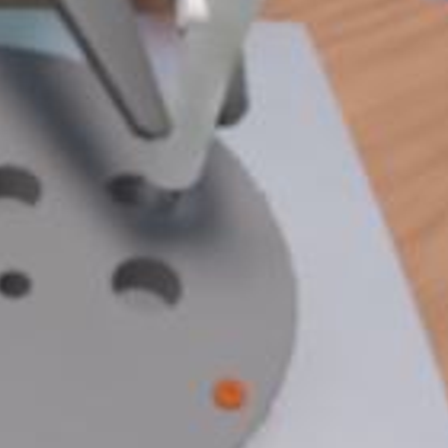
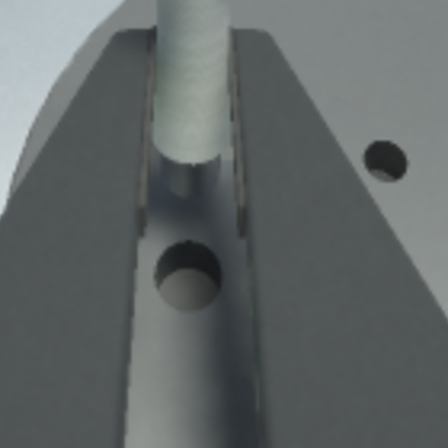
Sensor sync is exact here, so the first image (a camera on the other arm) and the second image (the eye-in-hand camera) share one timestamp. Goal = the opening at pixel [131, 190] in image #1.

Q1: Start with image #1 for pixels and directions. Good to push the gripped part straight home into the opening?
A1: Not yet. Swing the gripped part's rear end 4 degrees to the left and 8 degrees further from the camera, pivoting on its lower end. Shift the gripped part 5.6 mm to the left and 9.6 mm further from the camera. Then guide it straight in.
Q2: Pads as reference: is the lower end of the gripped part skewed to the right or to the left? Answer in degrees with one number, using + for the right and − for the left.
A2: 0
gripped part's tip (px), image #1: (158, 195)
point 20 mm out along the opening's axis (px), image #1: (145, 118)
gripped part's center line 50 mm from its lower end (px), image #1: (223, 13)
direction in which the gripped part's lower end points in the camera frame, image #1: [-0.15, 0.53, 0.84]
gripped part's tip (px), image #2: (190, 172)
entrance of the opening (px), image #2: (188, 275)
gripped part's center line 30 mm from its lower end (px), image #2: (192, 32)
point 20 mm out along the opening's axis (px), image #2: (187, 214)
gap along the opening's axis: 9.4 mm
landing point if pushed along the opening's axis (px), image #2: (190, 201)
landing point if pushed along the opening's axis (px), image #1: (150, 227)
